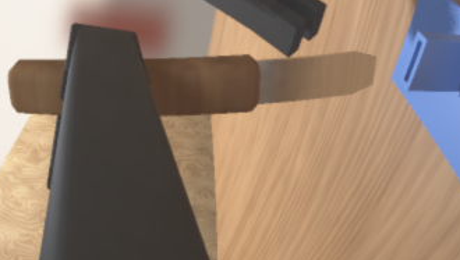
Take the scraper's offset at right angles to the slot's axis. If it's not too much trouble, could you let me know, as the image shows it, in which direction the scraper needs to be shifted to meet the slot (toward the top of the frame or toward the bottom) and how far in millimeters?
Toward the top of the frame, 4 mm
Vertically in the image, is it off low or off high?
Low
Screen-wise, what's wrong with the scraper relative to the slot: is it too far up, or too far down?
It's too far down on the screen.
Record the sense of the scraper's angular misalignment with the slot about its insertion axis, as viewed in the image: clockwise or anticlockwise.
anticlockwise
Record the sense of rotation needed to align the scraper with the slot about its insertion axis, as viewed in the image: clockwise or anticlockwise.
clockwise
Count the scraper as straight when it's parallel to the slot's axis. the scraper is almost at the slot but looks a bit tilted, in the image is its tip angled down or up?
its tip is angled up.
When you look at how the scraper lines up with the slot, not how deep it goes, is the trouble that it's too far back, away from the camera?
No
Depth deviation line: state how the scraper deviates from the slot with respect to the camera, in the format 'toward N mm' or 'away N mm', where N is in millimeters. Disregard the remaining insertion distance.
toward 6 mm
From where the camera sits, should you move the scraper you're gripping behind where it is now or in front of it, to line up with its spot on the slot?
Behind
